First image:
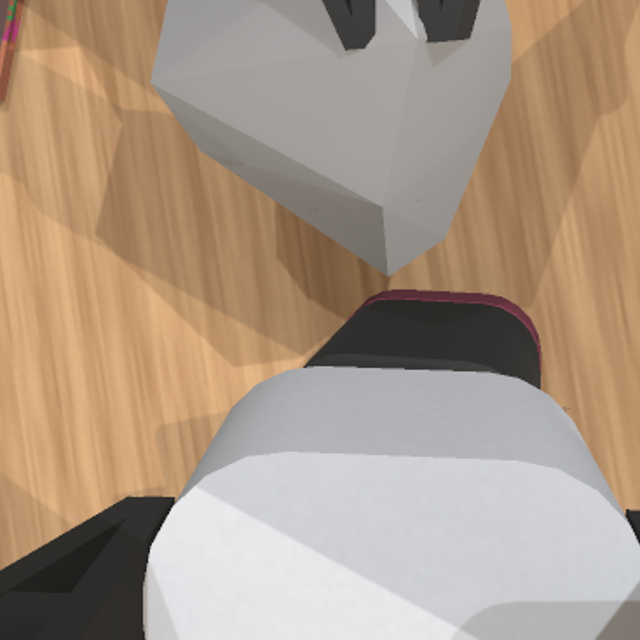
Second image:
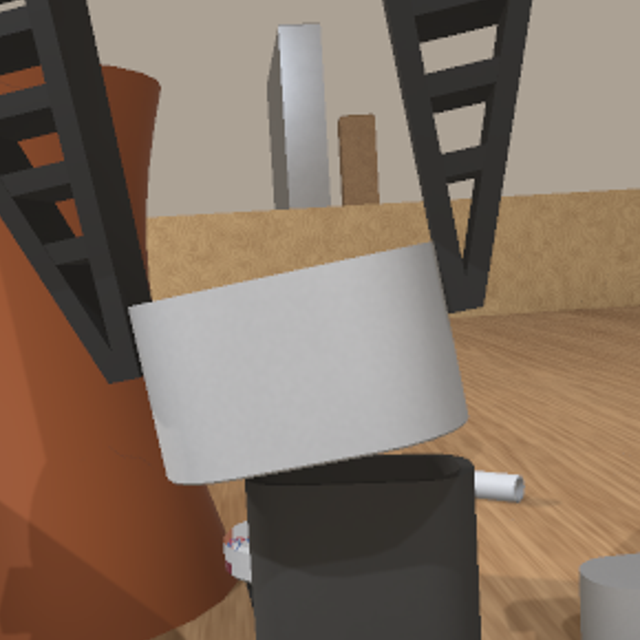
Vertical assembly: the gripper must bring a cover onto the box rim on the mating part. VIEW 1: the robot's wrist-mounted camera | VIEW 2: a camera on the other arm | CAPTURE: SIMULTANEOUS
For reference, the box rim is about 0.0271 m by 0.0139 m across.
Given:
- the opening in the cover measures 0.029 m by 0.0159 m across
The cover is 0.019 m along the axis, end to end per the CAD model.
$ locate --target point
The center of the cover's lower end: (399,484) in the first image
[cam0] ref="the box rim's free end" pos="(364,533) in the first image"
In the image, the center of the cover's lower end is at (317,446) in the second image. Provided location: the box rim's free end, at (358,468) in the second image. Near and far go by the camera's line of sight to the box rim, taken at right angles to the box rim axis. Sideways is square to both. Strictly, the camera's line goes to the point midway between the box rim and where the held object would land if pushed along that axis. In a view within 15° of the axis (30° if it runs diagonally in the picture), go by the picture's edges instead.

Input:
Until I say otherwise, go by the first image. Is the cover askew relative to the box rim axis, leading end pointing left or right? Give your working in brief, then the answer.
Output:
Leading end at (399,484)
10 mm back along its center line: (398,540)
If it were straight, that would be at (379,538)
The difference has a component of 19.1 px right
At about 13.2 px/mm, that's 19.1 / 13.2 = 1.4 mm
Its tail end leans asin(1.4 / 10) = 8° that way, so its leading end points left
Final answer: left
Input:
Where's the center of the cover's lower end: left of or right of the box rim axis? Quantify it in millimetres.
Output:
right, 1.2 mm
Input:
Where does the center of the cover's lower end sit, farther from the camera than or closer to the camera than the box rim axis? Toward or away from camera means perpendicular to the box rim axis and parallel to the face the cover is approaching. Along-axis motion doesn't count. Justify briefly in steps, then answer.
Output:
The first image: leading end at (399,484), box rim at (364,533)
The second image: leading end at (317,446), box rim at (358,468)
Let g be the gap along the axis, d the offset away from the first image's camera, and s the offset to the right in the first image
s ≈ 1.2 mm
In the first image it looks -4.9 mm out along the axis: 0.47 g + 0.88 d - 0.01 s = -4.9
In the second image it looks 2.7 mm out along the axis: 0.97 g + 0.21 d + 0.1 s = 2.7
Solving: g = 4.4 mm, d = -7.9 mm
Final answer: closer
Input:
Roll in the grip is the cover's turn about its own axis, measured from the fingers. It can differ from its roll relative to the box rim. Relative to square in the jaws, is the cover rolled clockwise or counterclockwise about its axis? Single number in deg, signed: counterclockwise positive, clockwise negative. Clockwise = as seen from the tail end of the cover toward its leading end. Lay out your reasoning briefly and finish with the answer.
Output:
Across its leading end, its midline runs from (210,476) to (590,491)
Square in the fingers, that would run from (210,479) to (590,489)
So it's rolled about 1° clockwise
Final answer: -1
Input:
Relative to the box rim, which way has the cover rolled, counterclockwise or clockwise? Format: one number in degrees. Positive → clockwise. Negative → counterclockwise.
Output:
1
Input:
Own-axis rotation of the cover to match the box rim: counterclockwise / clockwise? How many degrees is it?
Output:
counterclockwise, 1°
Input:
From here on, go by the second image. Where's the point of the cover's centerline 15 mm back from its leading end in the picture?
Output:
(289,314)
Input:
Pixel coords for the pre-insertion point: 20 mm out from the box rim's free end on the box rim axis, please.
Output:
(348,300)
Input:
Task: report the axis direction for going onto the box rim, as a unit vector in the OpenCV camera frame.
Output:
[0.06, 0.99, 0.11]
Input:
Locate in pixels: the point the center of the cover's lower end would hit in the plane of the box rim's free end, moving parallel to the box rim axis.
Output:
(320,484)
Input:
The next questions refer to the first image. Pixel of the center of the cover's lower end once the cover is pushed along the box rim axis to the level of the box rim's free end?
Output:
(406,465)
